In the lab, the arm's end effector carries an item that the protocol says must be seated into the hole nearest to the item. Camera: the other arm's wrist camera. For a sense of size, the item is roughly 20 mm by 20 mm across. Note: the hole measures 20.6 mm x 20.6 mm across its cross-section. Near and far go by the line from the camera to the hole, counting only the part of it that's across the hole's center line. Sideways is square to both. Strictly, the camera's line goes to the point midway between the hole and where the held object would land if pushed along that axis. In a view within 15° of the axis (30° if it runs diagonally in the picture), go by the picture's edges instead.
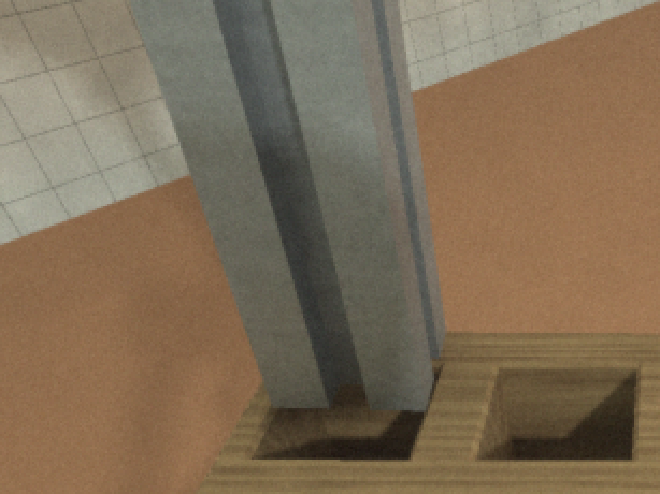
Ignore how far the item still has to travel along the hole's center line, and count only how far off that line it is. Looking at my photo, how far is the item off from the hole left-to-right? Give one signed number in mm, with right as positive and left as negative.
+3.8 mm

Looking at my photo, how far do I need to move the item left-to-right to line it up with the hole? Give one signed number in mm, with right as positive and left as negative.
-3.8 mm

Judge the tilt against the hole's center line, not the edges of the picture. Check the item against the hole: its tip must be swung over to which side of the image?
Right

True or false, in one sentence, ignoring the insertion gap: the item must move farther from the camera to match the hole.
False, it must not move farther from the camera.

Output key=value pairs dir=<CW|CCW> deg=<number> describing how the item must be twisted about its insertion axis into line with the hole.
dir=CW deg=3
